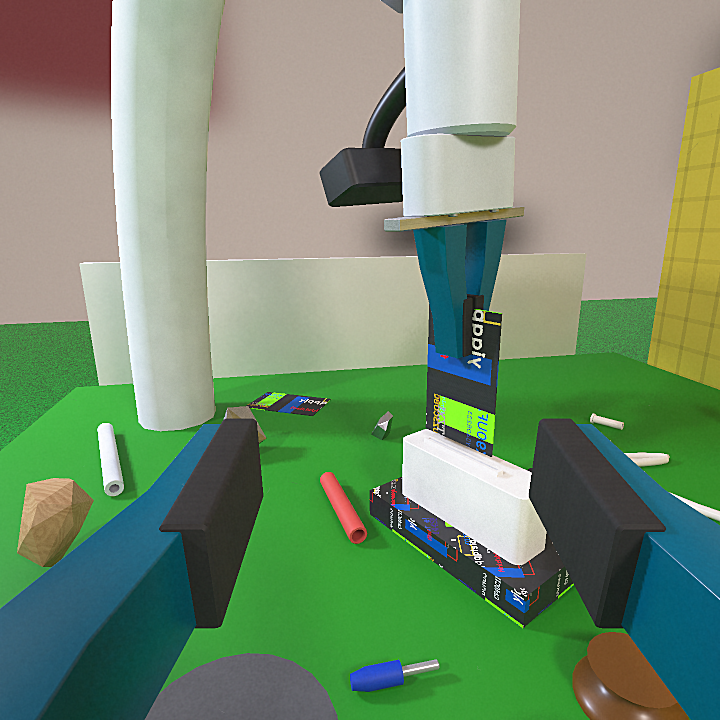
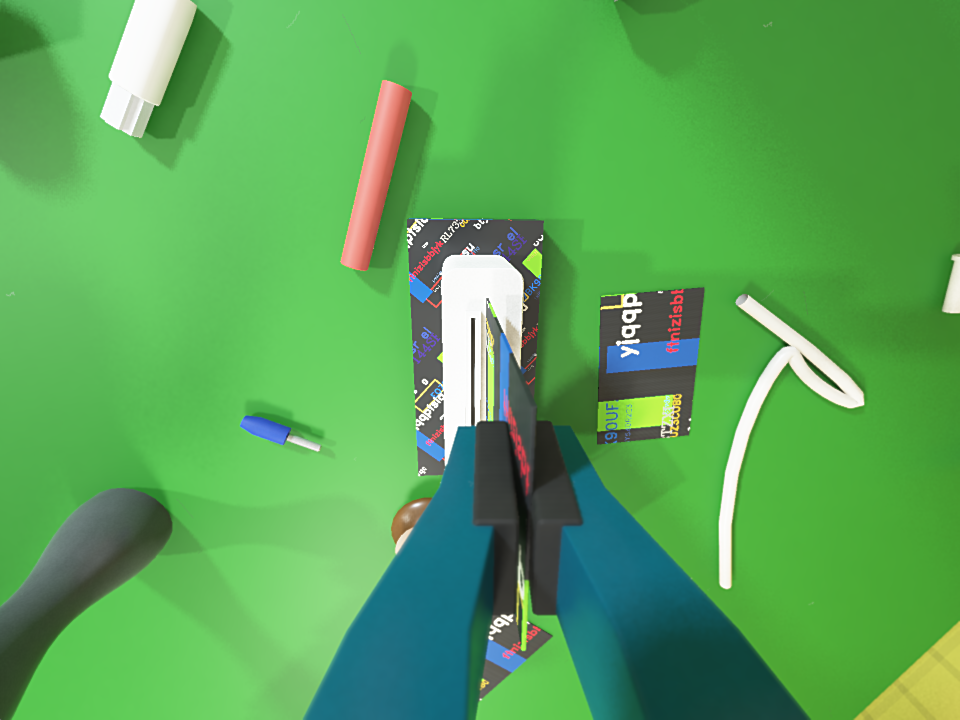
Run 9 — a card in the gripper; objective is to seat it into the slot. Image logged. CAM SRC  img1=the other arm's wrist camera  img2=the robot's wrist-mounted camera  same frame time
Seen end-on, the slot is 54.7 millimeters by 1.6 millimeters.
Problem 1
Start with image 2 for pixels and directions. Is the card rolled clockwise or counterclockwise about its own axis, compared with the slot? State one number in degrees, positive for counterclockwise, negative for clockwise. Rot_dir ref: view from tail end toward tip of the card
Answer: 1
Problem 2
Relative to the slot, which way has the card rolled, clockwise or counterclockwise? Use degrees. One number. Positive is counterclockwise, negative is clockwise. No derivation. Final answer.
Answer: 1
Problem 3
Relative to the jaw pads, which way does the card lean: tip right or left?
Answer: Left
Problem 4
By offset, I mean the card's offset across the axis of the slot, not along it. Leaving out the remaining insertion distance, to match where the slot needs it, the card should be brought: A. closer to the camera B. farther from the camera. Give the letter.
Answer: B
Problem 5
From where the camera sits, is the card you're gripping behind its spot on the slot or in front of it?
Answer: In front
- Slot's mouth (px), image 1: (460, 452)
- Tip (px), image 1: (456, 441)
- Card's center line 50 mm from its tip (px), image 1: (460, 366)
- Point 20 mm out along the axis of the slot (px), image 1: (462, 422)
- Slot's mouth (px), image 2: (473, 388)
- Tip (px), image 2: (487, 371)
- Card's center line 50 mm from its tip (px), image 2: (503, 441)
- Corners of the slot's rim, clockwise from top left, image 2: (471, 319), (475, 319), (474, 450), (470, 450)
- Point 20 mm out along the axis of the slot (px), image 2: (476, 412)
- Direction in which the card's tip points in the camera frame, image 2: [-0.08, -0.34, 0.94]
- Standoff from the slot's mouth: 3.0 mm
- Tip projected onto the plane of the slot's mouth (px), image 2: (486, 368)
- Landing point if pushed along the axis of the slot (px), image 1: (456, 446)
